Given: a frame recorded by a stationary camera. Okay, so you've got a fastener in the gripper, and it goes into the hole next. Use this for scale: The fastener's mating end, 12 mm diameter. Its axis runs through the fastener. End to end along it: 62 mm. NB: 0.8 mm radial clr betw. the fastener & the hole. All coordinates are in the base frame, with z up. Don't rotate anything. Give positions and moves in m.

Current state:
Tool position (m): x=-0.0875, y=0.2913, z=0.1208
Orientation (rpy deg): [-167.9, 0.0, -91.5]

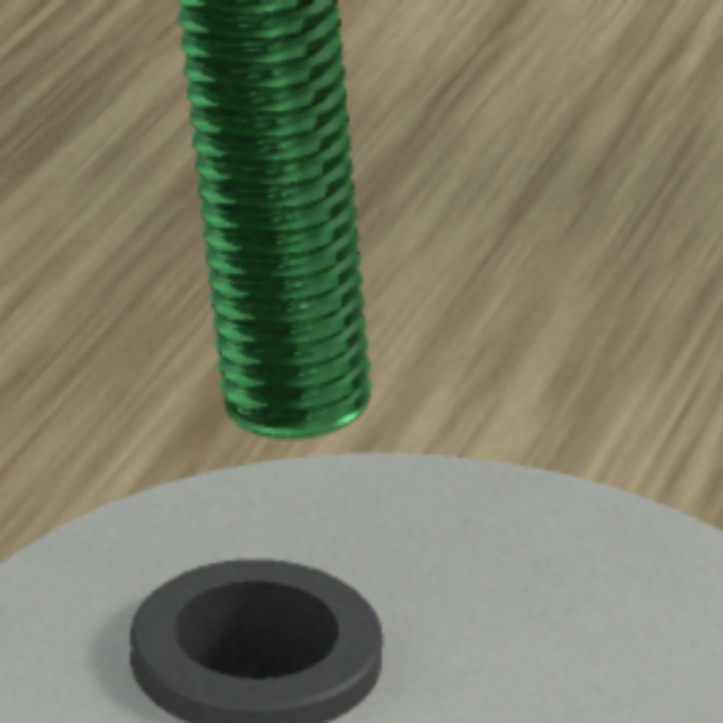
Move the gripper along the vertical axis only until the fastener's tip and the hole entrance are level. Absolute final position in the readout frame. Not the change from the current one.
x=-0.0875, y=0.2913, z=0.0997
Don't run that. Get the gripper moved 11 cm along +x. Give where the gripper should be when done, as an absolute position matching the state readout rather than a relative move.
x=0.0225, y=0.2913, z=0.1208
